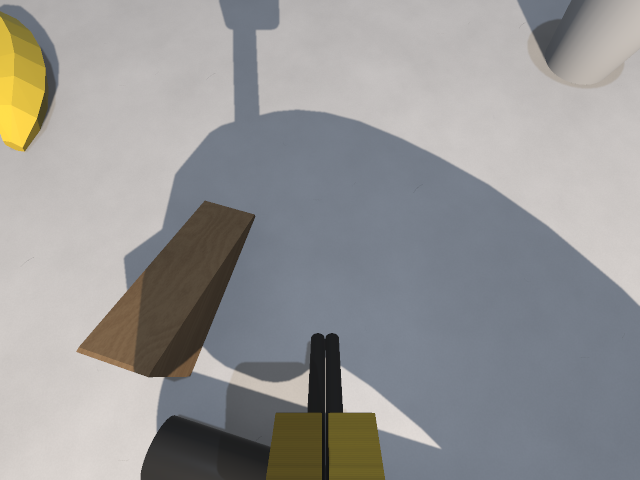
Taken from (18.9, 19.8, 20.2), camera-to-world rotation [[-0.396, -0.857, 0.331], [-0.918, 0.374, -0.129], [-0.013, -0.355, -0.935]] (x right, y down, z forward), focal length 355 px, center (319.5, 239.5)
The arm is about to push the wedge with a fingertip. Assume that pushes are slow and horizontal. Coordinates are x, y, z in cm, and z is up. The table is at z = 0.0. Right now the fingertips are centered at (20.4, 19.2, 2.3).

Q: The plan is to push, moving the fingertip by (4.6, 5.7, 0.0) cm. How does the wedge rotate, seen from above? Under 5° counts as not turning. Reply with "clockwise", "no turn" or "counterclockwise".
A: no turn

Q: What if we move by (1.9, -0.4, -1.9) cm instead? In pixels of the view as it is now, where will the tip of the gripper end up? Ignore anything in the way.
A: (318, 307)
